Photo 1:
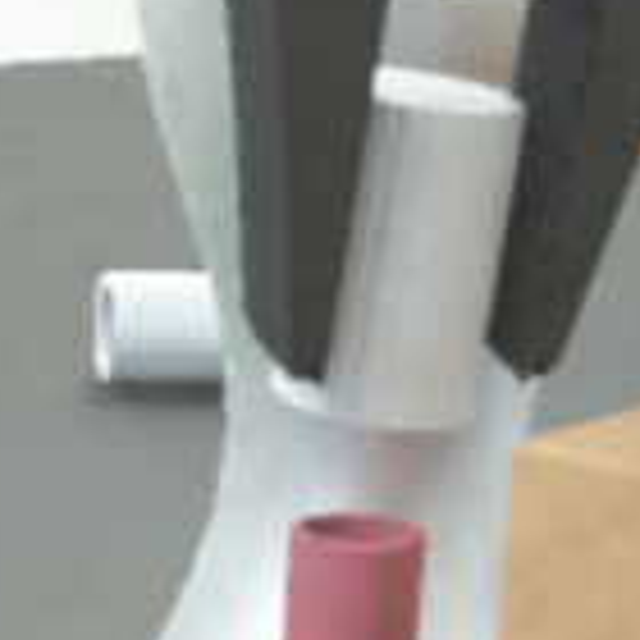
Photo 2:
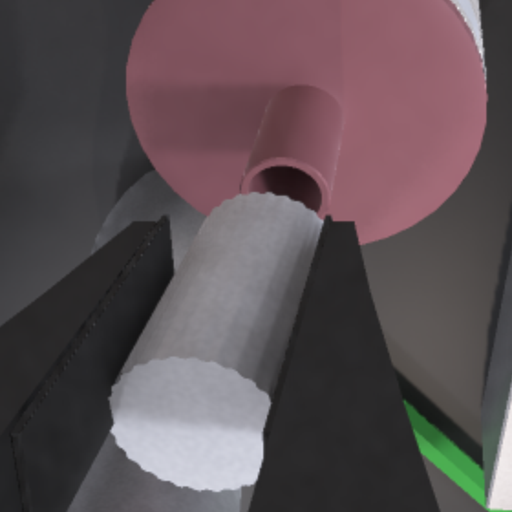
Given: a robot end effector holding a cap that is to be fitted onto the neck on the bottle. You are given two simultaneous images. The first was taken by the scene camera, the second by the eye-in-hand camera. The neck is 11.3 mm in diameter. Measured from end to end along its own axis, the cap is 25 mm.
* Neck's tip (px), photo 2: [284, 196]
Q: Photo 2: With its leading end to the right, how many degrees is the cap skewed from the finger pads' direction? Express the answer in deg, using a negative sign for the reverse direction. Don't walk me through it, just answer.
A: 4
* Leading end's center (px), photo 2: [268, 251]
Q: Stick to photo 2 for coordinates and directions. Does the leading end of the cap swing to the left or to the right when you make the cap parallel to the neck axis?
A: Left
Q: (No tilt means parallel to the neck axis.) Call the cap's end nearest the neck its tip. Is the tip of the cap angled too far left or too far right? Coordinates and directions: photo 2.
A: Too far right
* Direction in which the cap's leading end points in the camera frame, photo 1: [-0.14, 0.92, 0.36]
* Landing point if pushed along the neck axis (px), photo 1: [359, 529]
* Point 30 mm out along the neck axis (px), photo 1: [388, 159]
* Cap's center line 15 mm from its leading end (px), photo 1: [402, 218]
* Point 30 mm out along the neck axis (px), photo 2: [234, 387]
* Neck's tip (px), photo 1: [358, 529]
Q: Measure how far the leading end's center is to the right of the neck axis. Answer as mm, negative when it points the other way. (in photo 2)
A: -0.1
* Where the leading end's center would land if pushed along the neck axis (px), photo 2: [283, 196]
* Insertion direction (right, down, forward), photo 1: [-0.05, 0.94, 0.33]
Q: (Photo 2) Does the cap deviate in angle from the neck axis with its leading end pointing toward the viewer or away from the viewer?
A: Away
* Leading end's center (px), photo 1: [370, 401]
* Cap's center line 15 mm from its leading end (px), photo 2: [230, 344]
